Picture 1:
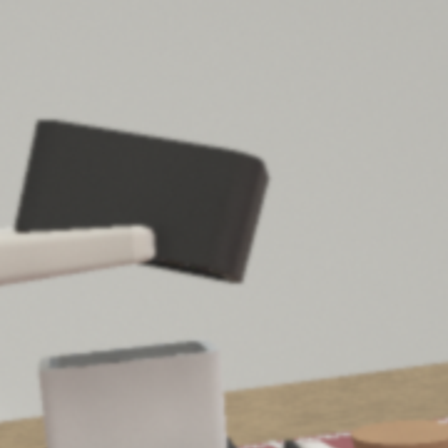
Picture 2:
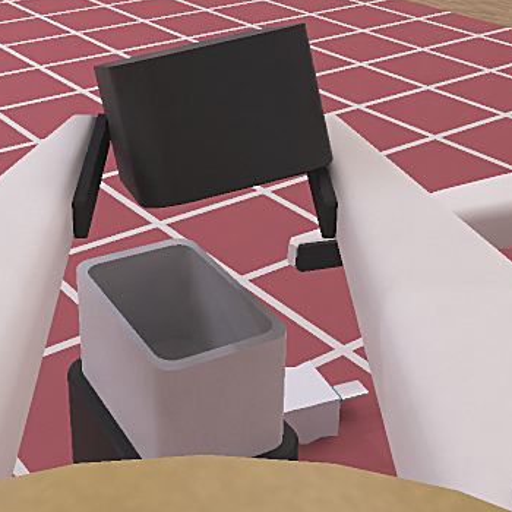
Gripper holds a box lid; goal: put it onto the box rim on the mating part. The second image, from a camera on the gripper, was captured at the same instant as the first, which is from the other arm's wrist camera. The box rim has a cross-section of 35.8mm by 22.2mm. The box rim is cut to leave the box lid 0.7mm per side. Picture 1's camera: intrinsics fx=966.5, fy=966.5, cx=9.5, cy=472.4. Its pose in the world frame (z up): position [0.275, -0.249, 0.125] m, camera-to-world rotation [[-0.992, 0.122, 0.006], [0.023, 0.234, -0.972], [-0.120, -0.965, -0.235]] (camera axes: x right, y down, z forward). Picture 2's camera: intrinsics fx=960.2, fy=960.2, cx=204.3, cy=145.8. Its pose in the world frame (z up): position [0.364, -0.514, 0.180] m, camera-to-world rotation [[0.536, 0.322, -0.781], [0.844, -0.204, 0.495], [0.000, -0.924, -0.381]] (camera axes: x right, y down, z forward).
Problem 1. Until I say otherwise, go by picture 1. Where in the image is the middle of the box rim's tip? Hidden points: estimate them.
(125, 354)
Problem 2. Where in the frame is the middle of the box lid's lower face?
(129, 258)
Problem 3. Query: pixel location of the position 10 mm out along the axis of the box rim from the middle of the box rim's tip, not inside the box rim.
(121, 305)
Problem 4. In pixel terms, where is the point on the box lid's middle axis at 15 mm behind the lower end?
(148, 178)
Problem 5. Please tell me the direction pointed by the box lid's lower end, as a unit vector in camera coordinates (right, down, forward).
[-0.21, 0.96, 0.18]
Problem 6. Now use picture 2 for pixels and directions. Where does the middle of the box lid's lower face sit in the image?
(217, 171)
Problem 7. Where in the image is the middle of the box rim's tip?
(175, 296)
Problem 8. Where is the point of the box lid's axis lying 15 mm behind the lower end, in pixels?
(196, 78)
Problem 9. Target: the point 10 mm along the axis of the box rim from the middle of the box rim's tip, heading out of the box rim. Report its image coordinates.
(174, 241)
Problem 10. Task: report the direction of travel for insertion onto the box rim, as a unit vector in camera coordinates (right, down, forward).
[0.00, 0.92, 0.38]
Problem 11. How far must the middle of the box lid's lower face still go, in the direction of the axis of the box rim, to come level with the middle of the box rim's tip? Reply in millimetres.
19.3 mm
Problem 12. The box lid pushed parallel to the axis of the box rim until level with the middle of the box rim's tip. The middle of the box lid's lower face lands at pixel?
(217, 278)
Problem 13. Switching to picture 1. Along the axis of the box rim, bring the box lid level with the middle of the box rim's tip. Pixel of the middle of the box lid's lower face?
(138, 358)
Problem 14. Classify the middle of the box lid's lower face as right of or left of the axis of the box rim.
Right
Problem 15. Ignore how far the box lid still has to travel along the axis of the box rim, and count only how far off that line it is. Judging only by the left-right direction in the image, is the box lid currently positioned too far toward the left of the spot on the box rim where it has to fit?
No
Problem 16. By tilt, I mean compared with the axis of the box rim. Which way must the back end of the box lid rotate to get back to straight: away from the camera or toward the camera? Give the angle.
Toward the camera, 5°
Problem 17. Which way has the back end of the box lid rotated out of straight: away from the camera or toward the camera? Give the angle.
Away from the camera, 5°
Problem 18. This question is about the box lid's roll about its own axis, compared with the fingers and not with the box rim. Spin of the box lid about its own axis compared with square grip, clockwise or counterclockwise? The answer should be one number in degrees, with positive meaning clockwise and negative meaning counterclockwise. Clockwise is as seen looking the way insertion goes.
-11
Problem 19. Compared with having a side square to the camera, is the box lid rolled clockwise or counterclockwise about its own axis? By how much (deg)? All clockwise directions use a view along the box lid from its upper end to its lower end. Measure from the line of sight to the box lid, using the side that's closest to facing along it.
12 degrees clockwise
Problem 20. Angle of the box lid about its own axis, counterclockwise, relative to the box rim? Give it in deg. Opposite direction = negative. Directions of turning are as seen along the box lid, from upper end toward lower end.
-16
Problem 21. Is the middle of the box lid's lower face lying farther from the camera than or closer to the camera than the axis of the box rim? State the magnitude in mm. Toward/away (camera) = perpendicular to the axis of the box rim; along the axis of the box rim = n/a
8.5 mm closer
